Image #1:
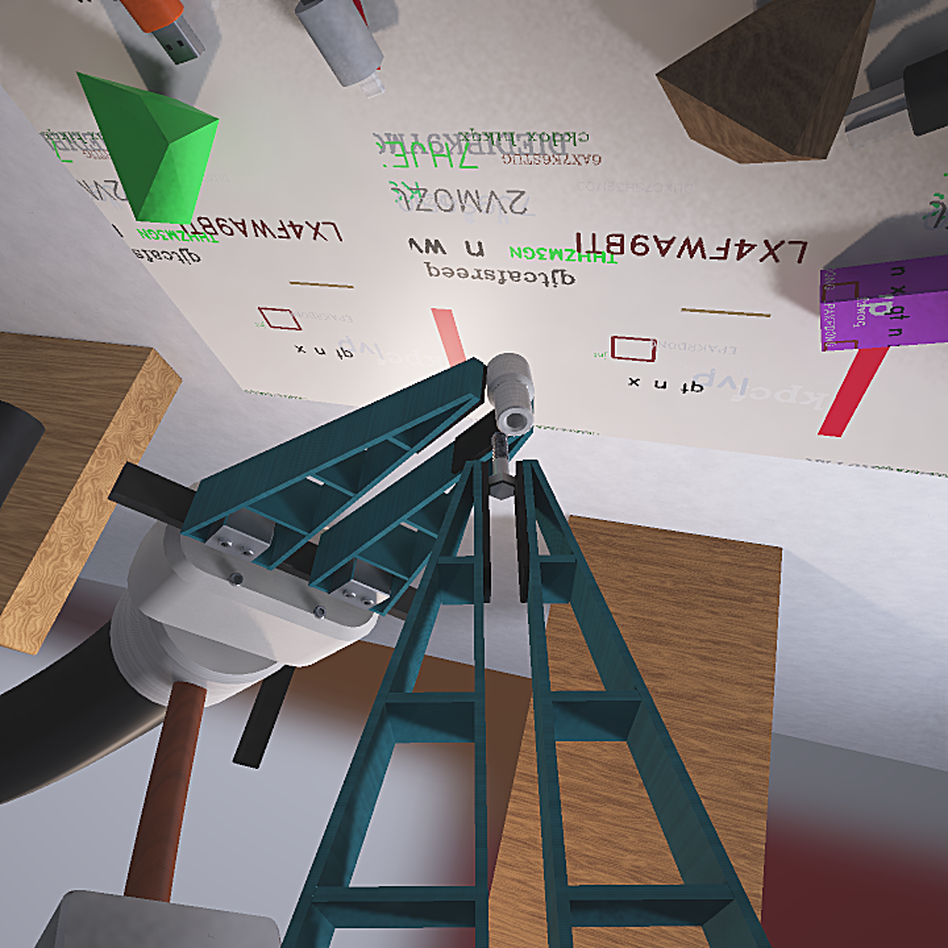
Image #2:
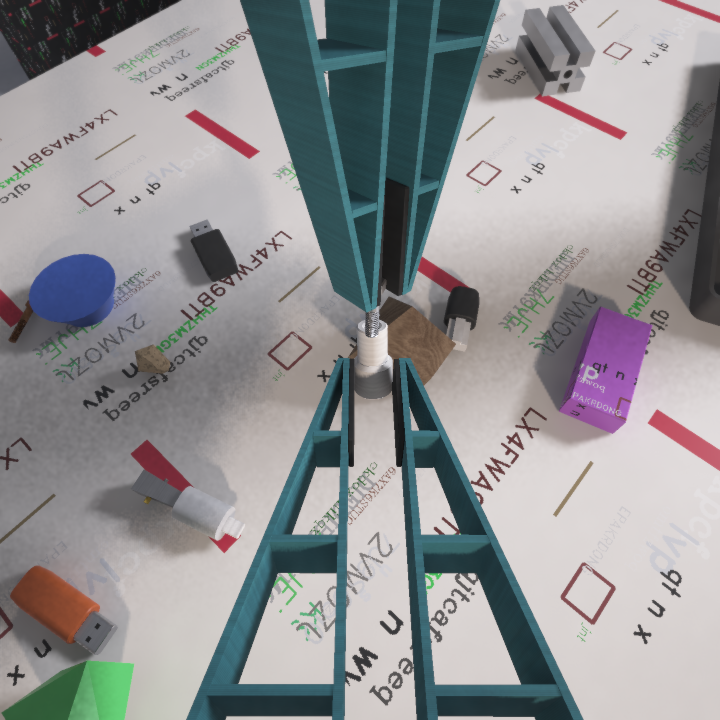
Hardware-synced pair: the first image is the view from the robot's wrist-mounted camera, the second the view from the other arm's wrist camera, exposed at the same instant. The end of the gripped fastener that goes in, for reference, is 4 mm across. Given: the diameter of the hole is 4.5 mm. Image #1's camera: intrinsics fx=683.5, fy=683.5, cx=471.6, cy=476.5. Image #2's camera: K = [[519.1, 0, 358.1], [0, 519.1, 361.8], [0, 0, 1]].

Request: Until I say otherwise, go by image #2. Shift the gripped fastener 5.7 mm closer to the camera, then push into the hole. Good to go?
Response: No. That move goes the wrong way. Tilt the gripped fastener's tail end 2° left and 7° farther from the camera, pivoting on its tip. Shift the gripped fastener 5.7 mm farther from the camera. Then slide it straight in.
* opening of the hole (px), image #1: (515,422)
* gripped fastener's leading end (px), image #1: (499,437)
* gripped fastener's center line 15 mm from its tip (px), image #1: (501,481)
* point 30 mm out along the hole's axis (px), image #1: (528,505)
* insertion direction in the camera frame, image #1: [-0.05, -0.65, 0.76]
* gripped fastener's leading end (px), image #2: (371,334)
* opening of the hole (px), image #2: (371,325)
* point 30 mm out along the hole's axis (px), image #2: (369,226)
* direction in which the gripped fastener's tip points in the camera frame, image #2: [-0.01, 0.77, 0.64]
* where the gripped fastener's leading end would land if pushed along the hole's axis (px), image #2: (371,335)
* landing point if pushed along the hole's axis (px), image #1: (499,436)
